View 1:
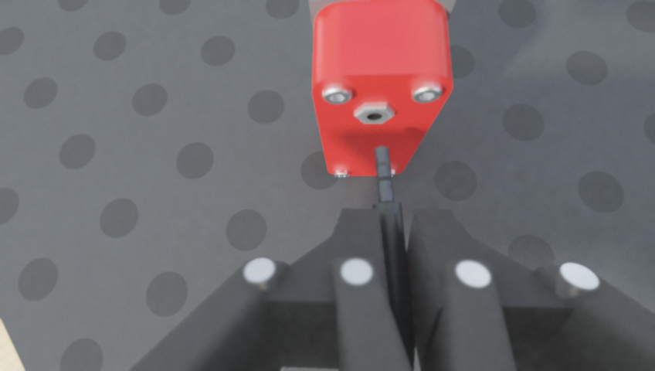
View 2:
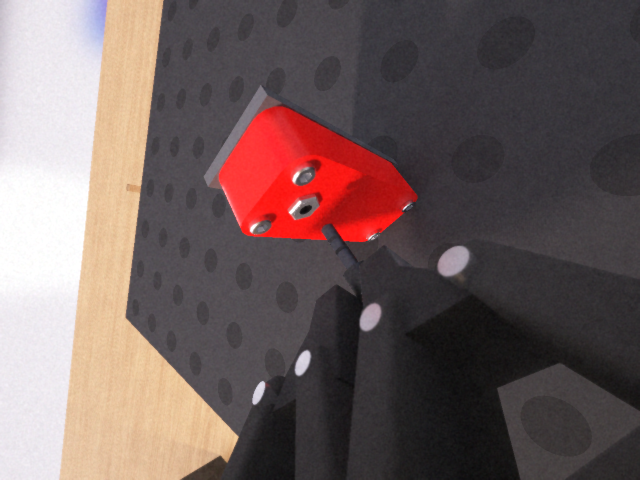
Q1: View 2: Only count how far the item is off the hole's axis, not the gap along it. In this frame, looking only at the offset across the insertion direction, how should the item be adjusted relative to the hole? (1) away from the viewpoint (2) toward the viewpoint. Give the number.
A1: 2

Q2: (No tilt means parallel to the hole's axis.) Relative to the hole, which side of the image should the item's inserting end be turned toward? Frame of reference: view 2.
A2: Right

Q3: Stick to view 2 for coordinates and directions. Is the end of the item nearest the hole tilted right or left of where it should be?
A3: left

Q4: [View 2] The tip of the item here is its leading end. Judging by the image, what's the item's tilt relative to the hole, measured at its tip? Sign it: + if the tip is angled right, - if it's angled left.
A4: -3°

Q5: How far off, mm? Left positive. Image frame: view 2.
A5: -2.4 mm

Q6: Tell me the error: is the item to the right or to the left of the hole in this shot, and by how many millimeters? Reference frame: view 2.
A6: To the right, 2.4 millimeters
